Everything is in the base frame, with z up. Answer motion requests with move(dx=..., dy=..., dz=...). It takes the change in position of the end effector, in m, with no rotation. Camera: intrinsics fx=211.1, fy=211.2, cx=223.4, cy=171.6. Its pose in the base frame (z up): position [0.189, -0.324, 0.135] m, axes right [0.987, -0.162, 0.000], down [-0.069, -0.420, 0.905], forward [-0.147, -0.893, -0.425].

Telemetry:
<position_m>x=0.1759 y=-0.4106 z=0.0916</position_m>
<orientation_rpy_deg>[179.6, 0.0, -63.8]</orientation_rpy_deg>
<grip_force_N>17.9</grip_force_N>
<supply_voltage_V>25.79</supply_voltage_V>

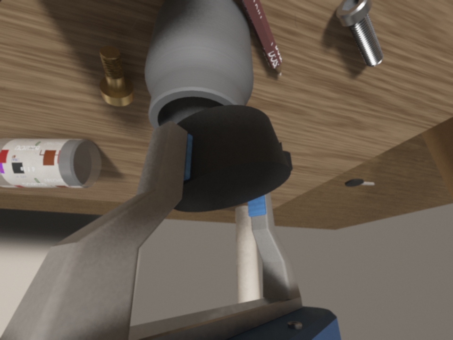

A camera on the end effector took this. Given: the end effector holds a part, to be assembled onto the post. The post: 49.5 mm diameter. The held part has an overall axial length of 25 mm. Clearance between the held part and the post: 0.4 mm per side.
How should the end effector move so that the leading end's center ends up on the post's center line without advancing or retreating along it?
move(dx=-0.0109, dy=-0.0008, dz=0.0000)
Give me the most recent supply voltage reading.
25.79 V
